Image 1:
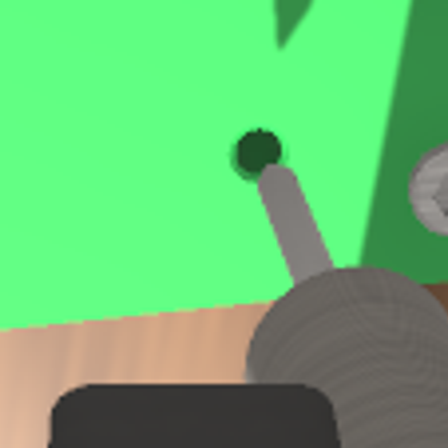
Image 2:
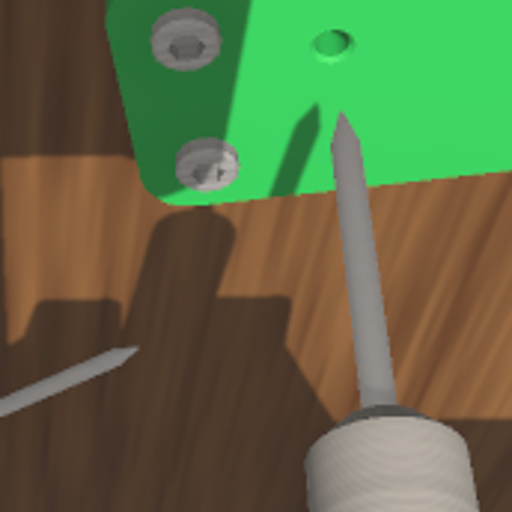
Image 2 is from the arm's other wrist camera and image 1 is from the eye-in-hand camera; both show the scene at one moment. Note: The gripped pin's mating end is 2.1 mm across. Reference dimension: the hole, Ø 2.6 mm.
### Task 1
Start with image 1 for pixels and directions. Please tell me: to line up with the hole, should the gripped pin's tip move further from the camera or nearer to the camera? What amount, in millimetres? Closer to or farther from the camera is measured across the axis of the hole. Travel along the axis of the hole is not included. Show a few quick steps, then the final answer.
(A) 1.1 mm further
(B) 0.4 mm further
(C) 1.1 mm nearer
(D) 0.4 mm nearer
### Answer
Image 1: tip at (269, 165), hole at (259, 153)
Image 2: tip at (341, 112), hole at (332, 46)
Let g be the gap along the axis, d the offset away from image 1's camera, and s the offset to the right in image 1
s ≈ 0.4 mm
In image 1 it looks 0.8 mm out along the axis: 0.32 g + 0.95 d = 0.8
In image 2 it looks 4.7 mm out along the axis: 0.69 g - 0.72 d + 0.1 s = 4.7
Solving: g = 5.6 mm, d = -1.1 mm
Final answer: A

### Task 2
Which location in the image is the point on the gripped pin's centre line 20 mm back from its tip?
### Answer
(326, 304)

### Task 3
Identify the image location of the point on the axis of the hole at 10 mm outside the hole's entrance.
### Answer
(277, 215)

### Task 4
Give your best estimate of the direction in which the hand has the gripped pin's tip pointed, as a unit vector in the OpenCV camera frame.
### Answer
[0.00, -0.45, 0.89]

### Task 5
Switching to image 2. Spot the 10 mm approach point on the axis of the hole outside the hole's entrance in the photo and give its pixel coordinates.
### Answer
(350, 147)

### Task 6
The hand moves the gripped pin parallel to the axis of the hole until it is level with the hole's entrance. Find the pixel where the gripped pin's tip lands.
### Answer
(332, 58)

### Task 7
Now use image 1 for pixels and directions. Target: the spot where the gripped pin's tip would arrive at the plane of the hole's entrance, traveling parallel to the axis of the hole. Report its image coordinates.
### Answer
(259, 133)

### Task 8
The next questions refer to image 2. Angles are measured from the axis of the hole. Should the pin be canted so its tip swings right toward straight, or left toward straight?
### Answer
Left
